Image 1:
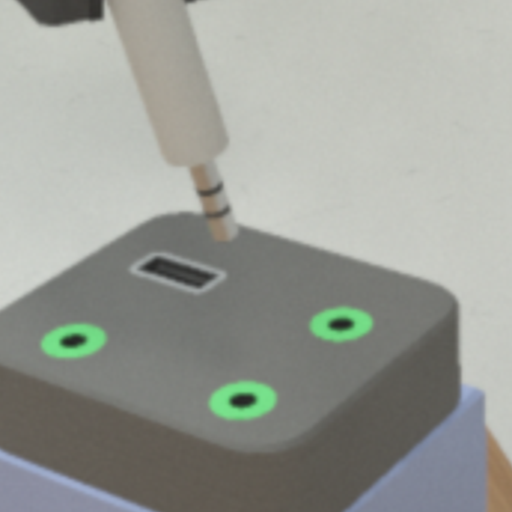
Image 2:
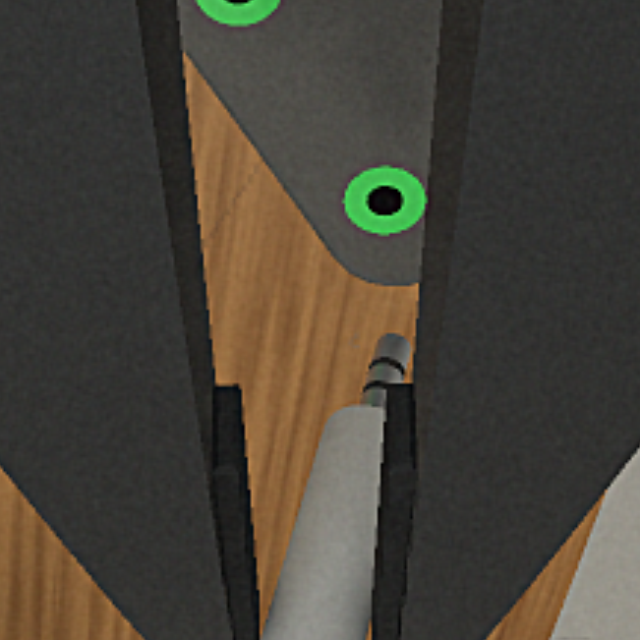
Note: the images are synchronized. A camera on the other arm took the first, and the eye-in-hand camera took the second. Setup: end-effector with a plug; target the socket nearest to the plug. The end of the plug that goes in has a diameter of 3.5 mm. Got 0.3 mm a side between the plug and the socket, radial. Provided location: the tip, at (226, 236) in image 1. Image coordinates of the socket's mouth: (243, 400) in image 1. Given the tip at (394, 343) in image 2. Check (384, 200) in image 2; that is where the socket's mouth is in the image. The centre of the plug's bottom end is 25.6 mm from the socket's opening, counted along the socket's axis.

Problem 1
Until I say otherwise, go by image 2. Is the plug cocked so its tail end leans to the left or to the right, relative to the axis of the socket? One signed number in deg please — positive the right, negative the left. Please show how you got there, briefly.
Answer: Tip at (394, 343)
30 mm back along its center line: (334, 564)
If it were straight, that would be at (408, 561)
The difference has a component of 74.5 px to the left
At about 11.58 px/mm, that's 74.5 / 11.58 = 6.4 mm
Its tail end leans asin(6.4 / 30) = 12° that way, so its tip points to the right
Answer: -12

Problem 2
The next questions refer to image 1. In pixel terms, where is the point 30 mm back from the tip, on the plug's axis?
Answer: (157, 36)

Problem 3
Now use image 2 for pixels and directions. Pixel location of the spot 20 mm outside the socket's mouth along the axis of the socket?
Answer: (392, 309)

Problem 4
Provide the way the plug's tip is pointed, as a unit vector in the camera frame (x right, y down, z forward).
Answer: [0.21, -0.79, 0.58]

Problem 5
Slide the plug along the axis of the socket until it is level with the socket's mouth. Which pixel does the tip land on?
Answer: (384, 200)

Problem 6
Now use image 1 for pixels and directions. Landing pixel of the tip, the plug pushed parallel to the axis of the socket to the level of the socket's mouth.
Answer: (243, 400)
